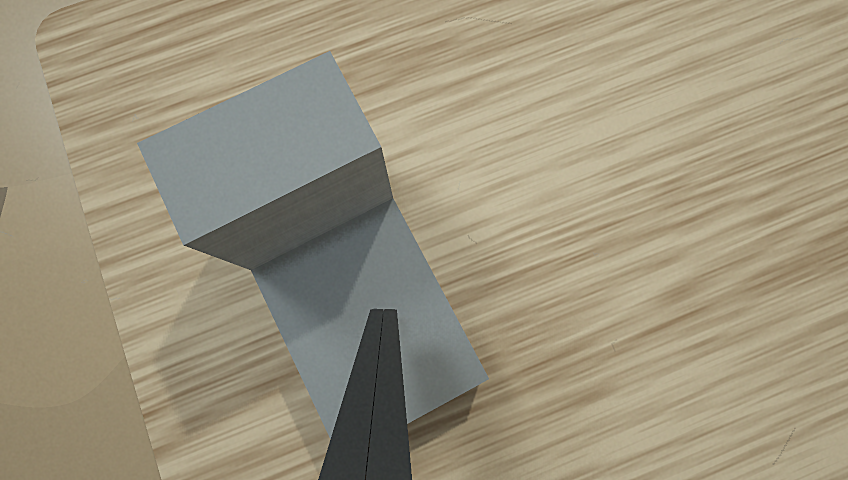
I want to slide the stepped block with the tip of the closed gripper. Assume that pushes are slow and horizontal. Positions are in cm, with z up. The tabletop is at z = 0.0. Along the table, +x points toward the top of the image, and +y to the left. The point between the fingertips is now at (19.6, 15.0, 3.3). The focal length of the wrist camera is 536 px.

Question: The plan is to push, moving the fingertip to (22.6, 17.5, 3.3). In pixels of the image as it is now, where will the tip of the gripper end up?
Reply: (288, 198)

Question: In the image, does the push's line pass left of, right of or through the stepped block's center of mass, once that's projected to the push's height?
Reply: Through it

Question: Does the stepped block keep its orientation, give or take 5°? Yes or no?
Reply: Yes
